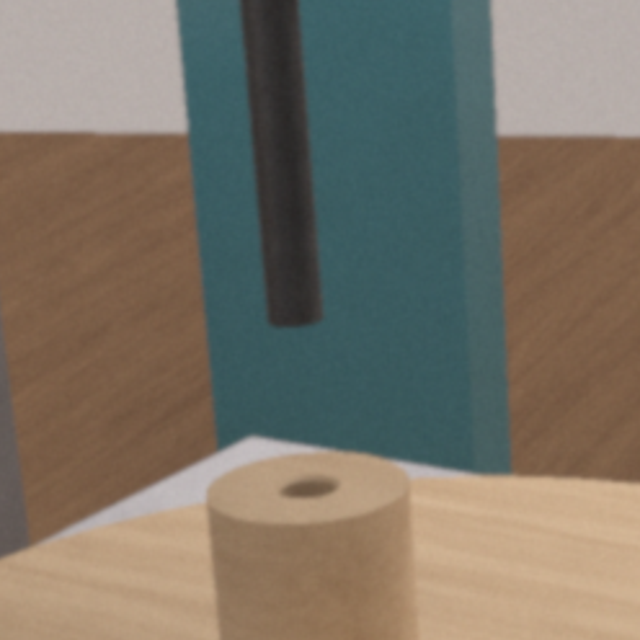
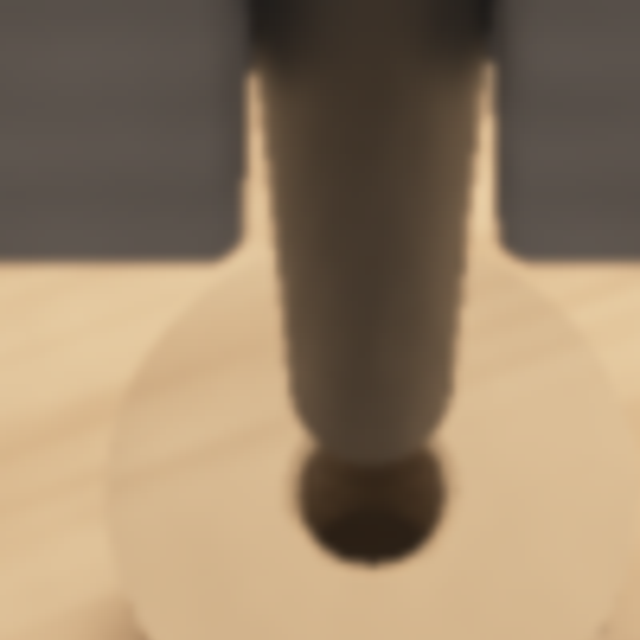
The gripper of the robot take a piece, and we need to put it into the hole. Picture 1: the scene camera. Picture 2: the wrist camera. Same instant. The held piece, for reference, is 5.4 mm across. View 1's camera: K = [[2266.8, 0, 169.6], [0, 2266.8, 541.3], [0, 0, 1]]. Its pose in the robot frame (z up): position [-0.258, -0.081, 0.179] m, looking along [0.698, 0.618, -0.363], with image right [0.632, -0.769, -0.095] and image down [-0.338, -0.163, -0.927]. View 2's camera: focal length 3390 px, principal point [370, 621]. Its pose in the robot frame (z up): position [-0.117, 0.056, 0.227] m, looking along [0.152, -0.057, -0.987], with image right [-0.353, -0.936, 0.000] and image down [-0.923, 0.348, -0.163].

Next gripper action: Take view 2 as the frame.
It's lined up and straight, so push it straight in.
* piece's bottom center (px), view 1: [295, 319]
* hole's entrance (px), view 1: [307, 486]
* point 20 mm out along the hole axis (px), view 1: [292, 288]
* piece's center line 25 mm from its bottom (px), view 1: [273, 55]
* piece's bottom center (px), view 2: [371, 382]
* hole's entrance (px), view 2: [371, 491]
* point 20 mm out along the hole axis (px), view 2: [371, 364]
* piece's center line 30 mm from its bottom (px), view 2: [370, 95]
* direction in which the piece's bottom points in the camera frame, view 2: [0.00, 0.16, 0.99]
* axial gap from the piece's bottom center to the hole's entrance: 16.9 mm
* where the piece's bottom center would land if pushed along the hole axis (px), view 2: [371, 487]
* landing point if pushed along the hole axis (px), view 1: [308, 486]
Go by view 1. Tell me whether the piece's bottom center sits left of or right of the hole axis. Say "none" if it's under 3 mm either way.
none
